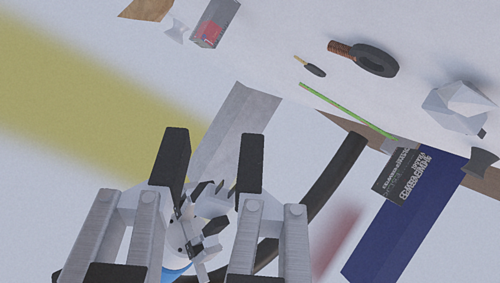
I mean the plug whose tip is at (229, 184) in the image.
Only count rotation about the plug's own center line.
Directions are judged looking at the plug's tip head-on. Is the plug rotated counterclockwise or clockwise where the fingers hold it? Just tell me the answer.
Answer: clockwise
